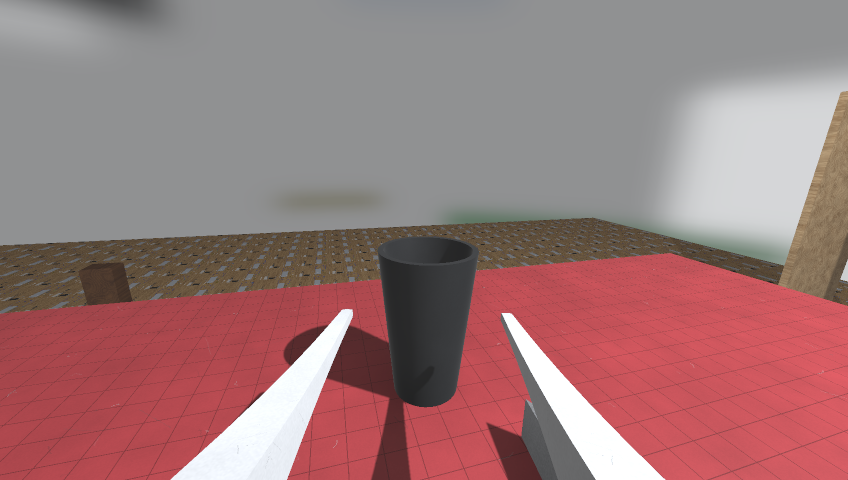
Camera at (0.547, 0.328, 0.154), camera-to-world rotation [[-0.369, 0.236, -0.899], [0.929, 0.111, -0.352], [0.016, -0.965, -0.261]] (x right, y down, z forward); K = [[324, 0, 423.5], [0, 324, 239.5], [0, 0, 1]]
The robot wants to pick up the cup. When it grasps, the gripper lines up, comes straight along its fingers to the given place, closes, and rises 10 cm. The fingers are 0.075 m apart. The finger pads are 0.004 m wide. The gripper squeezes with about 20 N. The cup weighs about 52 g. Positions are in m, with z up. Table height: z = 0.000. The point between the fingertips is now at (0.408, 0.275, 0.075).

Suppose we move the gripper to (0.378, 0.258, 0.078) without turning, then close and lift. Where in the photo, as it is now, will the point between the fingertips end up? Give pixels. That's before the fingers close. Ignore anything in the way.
(418, 282)

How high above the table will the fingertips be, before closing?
0.078 m

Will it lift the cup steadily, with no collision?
Yes.
